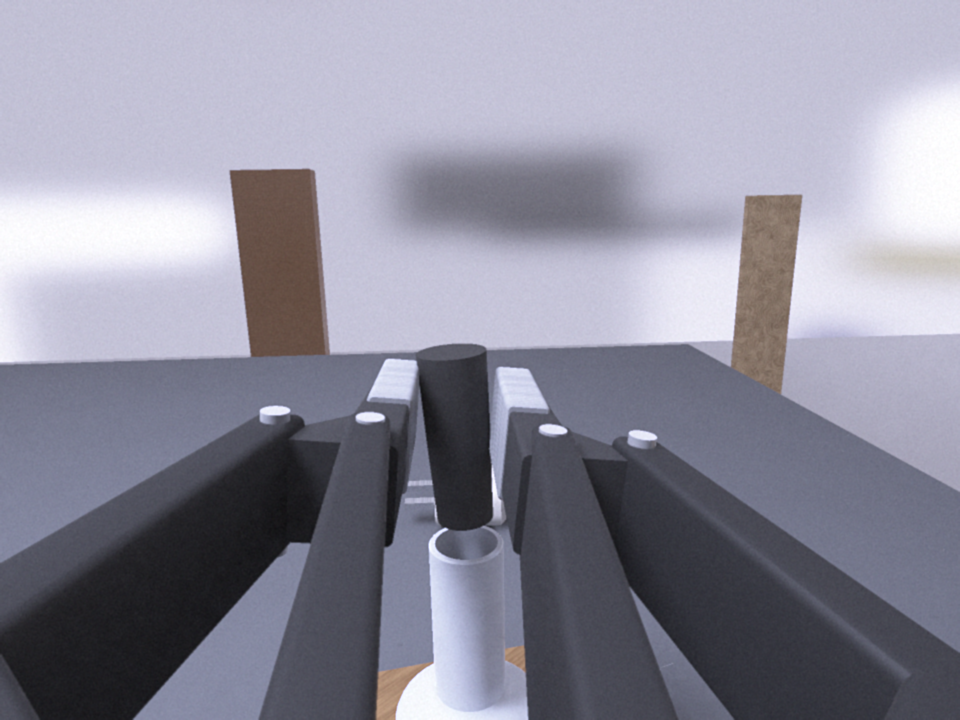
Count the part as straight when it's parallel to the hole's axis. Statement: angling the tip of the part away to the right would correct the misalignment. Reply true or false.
false
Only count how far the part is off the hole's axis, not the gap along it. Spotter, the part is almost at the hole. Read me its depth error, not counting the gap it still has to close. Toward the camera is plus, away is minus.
+2.4 mm
